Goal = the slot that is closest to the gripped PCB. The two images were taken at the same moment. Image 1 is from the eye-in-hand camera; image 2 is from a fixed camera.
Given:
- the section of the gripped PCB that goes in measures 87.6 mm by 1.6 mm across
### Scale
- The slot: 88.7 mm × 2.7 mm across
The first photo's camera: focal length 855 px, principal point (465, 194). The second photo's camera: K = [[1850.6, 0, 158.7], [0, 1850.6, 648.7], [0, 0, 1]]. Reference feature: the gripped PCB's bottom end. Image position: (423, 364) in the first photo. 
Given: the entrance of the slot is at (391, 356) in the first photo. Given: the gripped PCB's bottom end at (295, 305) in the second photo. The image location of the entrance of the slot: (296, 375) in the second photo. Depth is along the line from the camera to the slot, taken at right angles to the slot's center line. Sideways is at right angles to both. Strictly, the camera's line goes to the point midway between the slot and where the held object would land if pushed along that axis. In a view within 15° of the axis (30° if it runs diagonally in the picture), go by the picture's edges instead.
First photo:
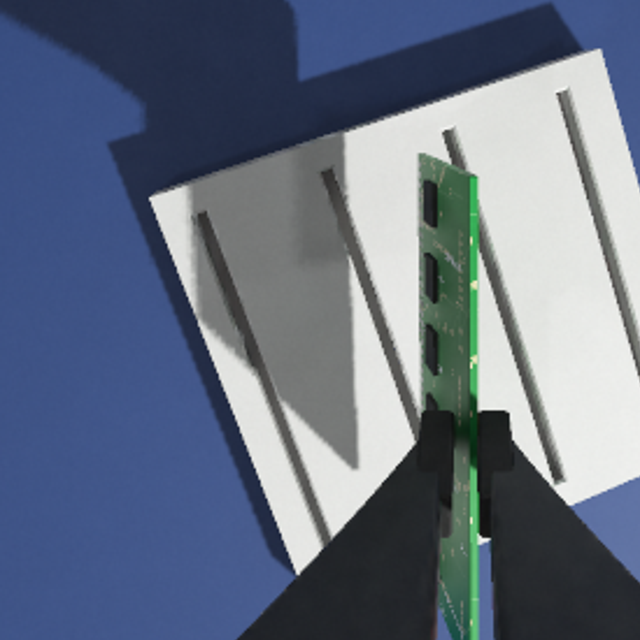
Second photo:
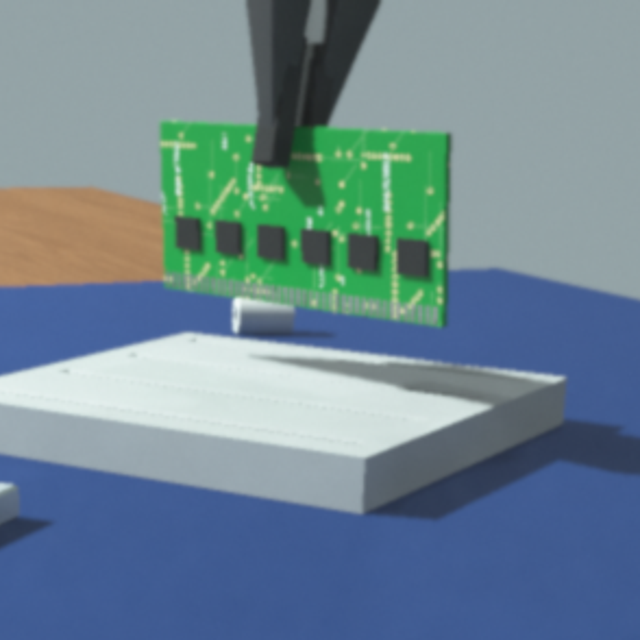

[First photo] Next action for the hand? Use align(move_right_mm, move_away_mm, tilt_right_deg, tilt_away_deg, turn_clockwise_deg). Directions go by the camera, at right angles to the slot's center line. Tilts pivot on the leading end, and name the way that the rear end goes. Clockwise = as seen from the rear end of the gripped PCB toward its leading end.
align(-5.2, 1.1, -2, -2, -17)
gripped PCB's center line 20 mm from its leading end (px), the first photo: (446, 400)
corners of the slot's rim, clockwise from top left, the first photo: (322, 177), (334, 173), (455, 520), (444, 525)
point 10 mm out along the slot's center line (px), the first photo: (398, 370)
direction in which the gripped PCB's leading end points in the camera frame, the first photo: [-0.26, -0.14, 0.95]
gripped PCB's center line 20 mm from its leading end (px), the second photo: (294, 213)
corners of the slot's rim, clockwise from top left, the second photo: (133, 355), (139, 354), (475, 396), (470, 398)
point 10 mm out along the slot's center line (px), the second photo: (298, 331)
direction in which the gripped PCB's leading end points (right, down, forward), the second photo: [0.03, 0.94, 0.33]
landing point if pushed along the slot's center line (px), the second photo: (292, 379)
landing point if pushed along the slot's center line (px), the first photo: (410, 341)
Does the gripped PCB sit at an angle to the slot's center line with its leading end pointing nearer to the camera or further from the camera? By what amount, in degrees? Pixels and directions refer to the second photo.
1° further
